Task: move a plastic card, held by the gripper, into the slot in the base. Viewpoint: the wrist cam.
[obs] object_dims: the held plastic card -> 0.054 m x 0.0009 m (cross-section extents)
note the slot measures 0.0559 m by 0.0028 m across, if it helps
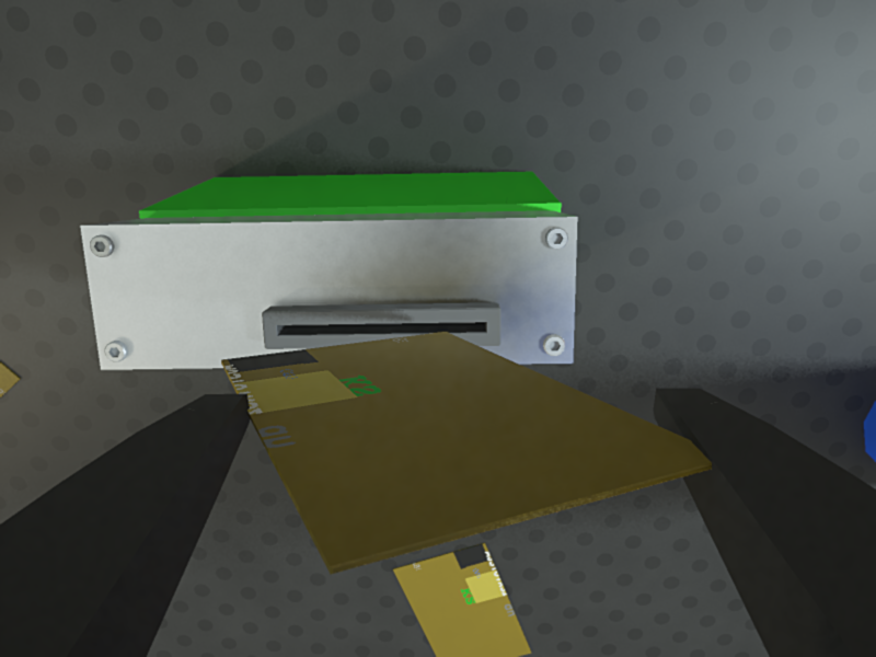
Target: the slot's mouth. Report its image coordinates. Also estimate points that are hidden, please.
(381, 328)
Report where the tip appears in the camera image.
(341, 346)
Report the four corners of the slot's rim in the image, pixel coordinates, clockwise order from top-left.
(276, 325), (486, 322), (486, 332), (277, 335)
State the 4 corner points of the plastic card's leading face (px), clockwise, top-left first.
(227, 358), (440, 332), (440, 335), (227, 362)
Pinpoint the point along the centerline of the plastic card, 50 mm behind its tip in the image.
(430, 411)
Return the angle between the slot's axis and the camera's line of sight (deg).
14°
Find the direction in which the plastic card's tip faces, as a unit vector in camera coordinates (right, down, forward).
[-0.43, -0.19, 0.88]
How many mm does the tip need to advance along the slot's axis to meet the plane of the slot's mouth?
Hard to tell when looking along the axis: about 18 to 36 mm. A side view would help.
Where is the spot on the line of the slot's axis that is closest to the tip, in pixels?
(372, 349)
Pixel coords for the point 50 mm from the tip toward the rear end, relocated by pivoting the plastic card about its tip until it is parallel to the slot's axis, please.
(290, 426)
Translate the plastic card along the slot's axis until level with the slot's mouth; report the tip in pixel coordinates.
(354, 326)
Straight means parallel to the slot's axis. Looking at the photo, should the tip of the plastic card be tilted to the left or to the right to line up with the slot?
To the right.
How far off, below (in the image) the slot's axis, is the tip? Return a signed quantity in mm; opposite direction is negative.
-1
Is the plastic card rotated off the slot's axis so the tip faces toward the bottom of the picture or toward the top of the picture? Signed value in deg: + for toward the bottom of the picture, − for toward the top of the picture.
1
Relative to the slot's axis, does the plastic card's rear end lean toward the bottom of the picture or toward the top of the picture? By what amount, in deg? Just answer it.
Up, 1°
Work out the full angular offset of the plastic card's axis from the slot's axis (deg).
26°
